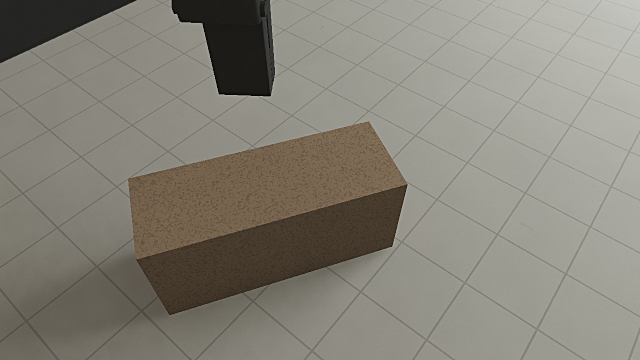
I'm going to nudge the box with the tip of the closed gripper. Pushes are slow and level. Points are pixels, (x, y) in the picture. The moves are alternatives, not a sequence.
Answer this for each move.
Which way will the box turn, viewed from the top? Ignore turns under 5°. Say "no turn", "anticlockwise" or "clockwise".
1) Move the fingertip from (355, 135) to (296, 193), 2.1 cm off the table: clockwise
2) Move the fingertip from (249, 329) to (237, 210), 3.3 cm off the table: clockwise
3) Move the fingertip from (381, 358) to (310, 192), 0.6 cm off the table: anticlockwise
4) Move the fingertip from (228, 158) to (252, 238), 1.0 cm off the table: anticlockwise
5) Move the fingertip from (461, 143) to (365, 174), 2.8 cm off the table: no turn
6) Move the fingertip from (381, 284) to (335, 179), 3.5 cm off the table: anticlockwise
